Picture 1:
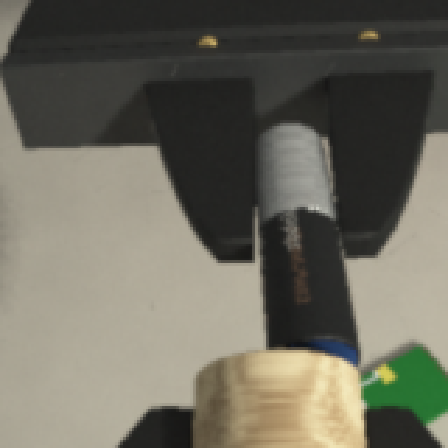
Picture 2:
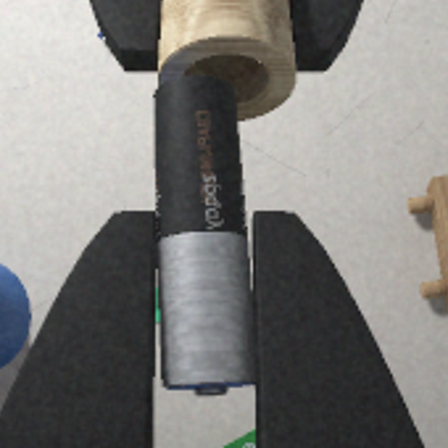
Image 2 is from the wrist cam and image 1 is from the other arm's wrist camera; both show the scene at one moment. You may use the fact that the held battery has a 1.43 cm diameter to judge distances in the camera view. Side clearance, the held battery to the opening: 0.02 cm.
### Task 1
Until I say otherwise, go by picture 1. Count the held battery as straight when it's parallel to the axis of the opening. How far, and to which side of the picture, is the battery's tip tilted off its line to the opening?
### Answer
3° to the right
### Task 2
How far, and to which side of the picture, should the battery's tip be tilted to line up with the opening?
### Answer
3° to the left
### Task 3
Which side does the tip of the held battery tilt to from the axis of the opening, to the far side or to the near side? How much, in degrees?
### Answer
10° to the near side
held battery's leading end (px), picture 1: (315, 364)
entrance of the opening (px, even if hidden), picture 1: (277, 380)
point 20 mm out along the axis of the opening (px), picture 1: (274, 267)
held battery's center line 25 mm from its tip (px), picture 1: (299, 244)
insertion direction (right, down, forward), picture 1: [0.03, 0.74, -0.67]
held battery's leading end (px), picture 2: (194, 93)
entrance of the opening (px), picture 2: (227, 83)
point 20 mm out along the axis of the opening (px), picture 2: (229, 181)
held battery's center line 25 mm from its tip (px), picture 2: (201, 231)
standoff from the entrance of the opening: 0.0023 m
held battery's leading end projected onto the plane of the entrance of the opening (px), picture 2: (194, 83)
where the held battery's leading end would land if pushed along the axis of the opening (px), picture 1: (315, 378)
